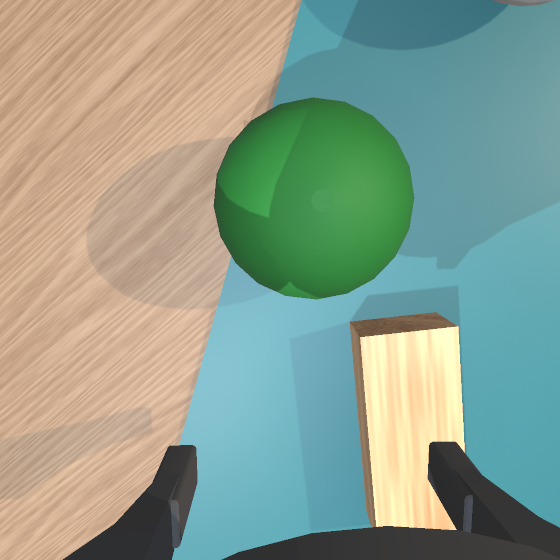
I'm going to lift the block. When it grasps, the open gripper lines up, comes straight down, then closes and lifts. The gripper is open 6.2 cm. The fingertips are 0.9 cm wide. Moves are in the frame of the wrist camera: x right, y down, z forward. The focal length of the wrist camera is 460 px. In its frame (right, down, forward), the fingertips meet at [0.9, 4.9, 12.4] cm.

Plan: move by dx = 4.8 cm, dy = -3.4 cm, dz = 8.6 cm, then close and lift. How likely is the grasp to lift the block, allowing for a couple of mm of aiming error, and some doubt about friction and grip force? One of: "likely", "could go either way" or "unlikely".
could go either way

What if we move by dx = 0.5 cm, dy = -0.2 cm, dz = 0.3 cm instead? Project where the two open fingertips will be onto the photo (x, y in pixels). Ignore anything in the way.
[219, 453] and [443, 449]

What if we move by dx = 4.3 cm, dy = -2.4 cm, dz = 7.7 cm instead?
[327, 337] and [469, 336]
